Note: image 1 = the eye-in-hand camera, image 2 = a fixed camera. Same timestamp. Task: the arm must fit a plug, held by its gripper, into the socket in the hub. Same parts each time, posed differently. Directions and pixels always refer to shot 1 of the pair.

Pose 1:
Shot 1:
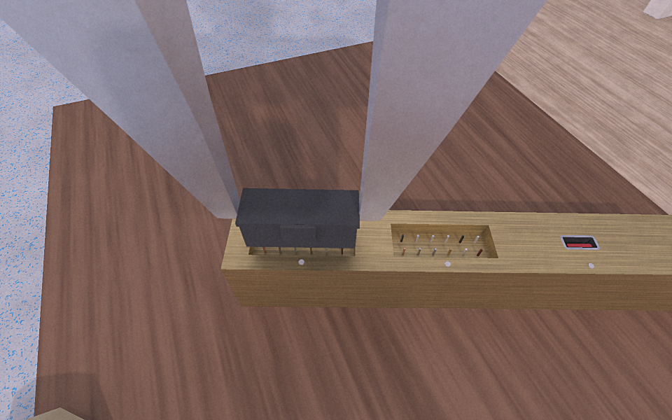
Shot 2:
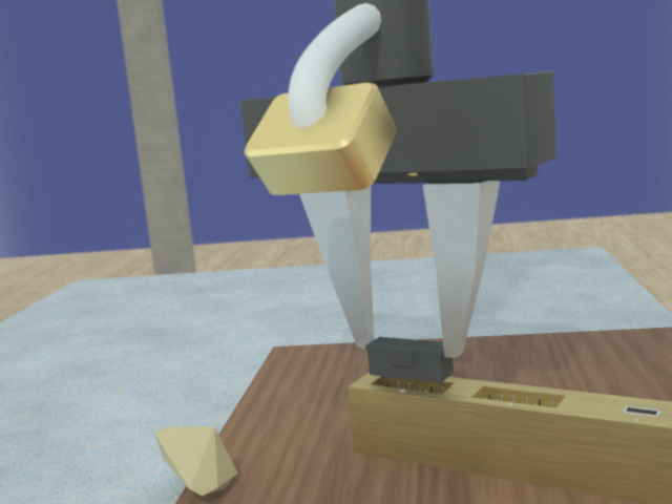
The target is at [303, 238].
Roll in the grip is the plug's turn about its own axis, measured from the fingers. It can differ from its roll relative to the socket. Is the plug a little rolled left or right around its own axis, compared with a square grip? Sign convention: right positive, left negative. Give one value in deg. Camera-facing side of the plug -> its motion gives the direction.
0
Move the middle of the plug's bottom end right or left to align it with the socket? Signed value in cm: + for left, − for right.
0.0
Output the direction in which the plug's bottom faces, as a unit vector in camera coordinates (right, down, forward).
[-0.03, 0.60, 0.80]

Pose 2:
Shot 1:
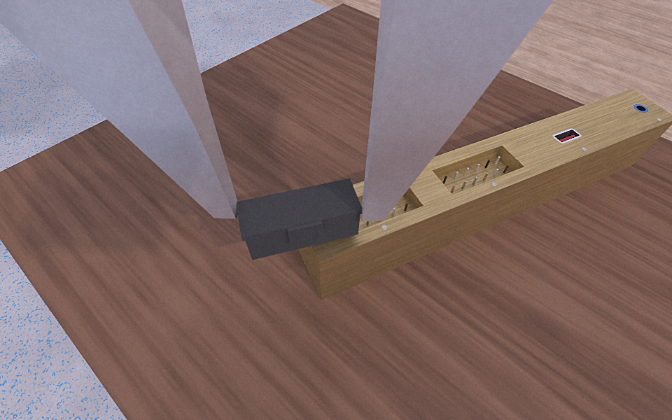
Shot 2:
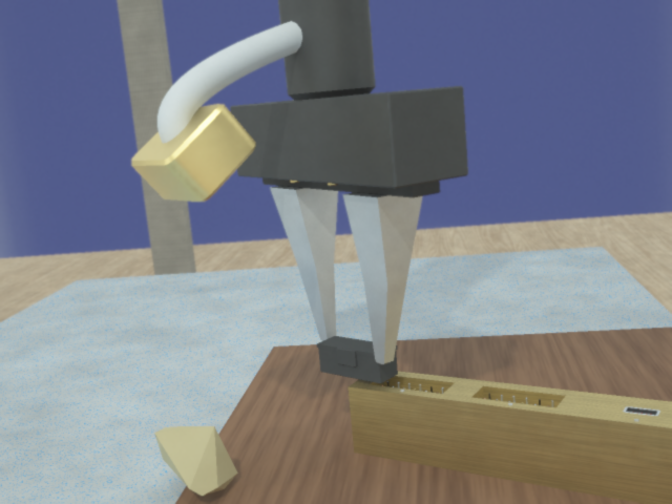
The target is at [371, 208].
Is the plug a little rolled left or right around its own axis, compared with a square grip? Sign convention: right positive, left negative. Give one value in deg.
17
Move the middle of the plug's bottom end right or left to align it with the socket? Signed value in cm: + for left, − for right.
-2.7
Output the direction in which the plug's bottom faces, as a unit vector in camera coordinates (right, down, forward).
[-0.03, 0.60, 0.80]

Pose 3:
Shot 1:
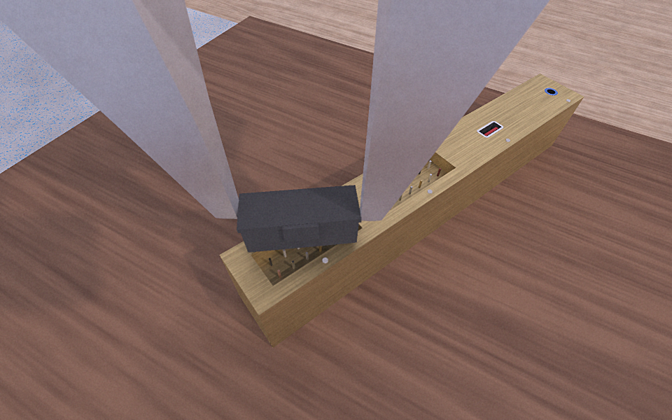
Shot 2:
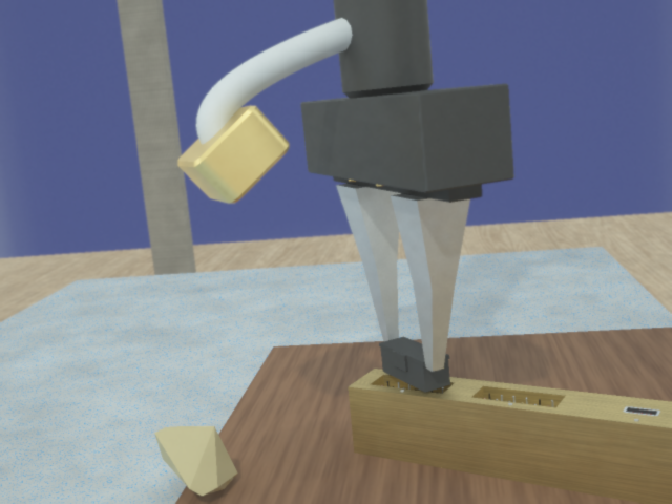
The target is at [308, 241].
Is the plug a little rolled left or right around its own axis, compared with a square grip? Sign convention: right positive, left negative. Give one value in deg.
7
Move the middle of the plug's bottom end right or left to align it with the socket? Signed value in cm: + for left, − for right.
-0.2
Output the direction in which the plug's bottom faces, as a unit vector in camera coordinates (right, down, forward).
[-0.03, 0.60, 0.80]
